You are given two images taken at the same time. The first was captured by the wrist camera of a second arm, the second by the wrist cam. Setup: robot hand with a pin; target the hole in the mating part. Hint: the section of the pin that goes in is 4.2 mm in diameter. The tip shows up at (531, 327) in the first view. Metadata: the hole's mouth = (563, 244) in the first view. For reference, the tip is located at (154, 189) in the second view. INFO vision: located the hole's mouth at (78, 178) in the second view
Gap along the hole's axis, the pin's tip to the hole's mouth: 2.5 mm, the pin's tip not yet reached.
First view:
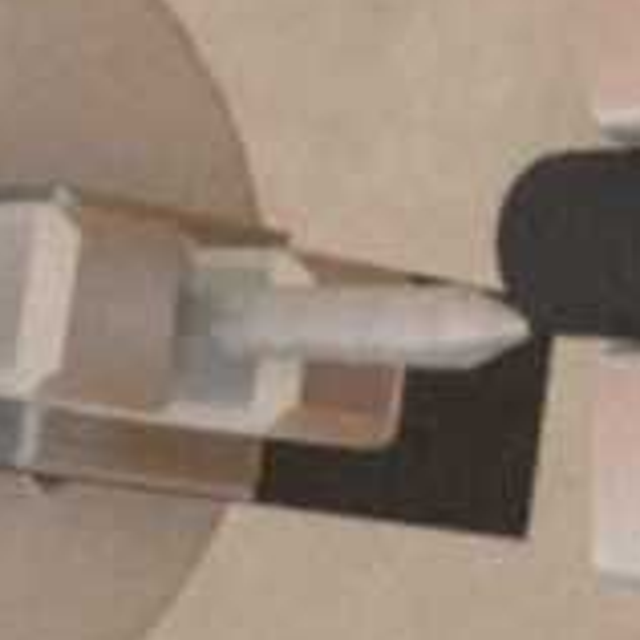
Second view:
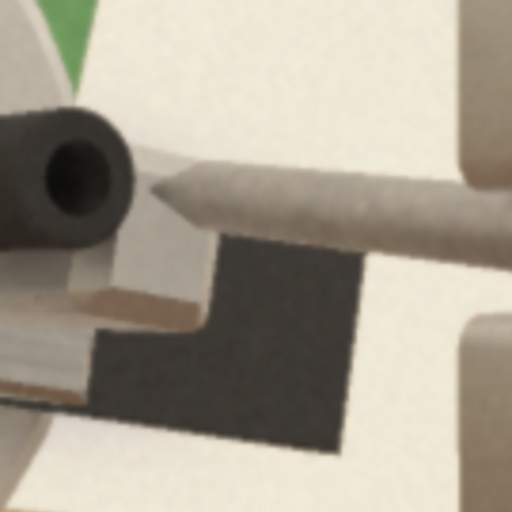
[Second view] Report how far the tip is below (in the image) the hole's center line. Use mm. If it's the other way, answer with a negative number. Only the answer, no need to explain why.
1.0
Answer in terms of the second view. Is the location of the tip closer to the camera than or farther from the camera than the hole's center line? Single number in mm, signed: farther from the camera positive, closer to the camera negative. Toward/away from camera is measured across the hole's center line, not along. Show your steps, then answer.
The second view: tip at (154, 189), hole at (78, 178)
The first view: tip at (531, 327), hole at (563, 244)
Let g be the gap along the axis, d the offset away from the second view's camera, and s the offset downward in the second view
s ≈ 1.0 mm
In the second view it looks 4.6 mm out along the axis: 0.5 g + 0.86 d - 0.01 s = 4.6
In the first view it looks 4.0 mm across the axis (down is positive): 0.97 d + 0.24 s = 4.0
Solving: g = 2.6 mm, d = 3.9 mm
Answer: 3.9
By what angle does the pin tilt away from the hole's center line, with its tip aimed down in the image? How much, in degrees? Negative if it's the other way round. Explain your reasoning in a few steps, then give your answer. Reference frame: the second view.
Tip at (154, 189)
30 mm back along its center line: (471, 224)
If it were straight, that would be at (472, 170)
The difference has a component of 53.3 px down in the image
At about 20.14 px/mm, that's 53.3 / 20.14 = 2.6 mm
Its rear end leans asin(2.6 / 30) = 5° that way, so its tip points up in the image
Answer: -5
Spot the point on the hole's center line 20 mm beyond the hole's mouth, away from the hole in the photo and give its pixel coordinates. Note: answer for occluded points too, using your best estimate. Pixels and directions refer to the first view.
(329, 245)
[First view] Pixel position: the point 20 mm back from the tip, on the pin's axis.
(332, 323)
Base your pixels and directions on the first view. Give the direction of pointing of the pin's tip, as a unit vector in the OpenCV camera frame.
[0.45, -0.02, -0.89]
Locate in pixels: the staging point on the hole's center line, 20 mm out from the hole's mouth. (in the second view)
(264, 165)
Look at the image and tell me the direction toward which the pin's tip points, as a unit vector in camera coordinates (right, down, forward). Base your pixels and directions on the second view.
[-0.53, -0.08, 0.84]
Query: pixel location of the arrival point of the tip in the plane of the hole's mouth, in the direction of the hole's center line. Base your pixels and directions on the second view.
(133, 190)
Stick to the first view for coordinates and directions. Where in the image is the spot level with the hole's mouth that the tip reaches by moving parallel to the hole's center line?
(564, 329)
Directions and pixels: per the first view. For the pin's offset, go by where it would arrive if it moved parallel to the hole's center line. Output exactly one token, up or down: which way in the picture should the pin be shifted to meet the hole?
up
